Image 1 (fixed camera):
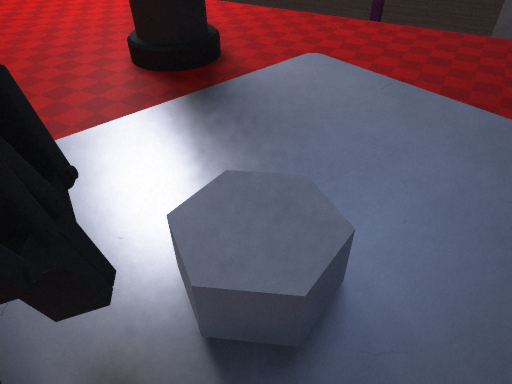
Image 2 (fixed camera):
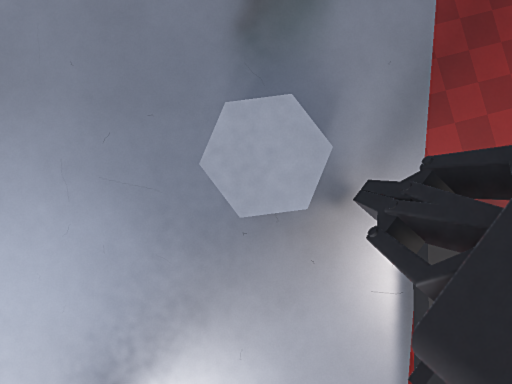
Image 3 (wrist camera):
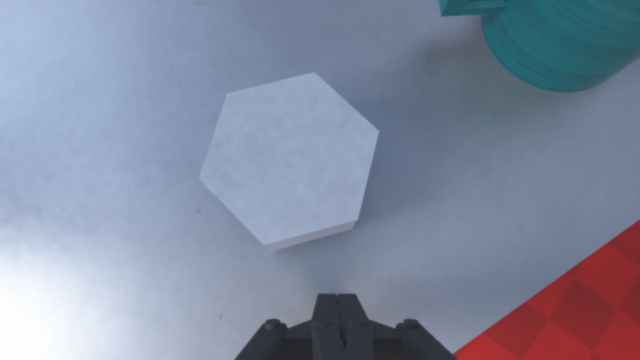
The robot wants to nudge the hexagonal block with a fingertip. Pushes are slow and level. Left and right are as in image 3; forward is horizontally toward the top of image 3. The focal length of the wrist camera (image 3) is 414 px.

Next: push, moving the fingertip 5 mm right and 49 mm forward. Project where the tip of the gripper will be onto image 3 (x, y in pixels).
(349, 191)

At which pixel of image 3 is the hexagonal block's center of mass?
(292, 165)

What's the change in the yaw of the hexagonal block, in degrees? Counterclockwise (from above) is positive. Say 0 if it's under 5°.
22
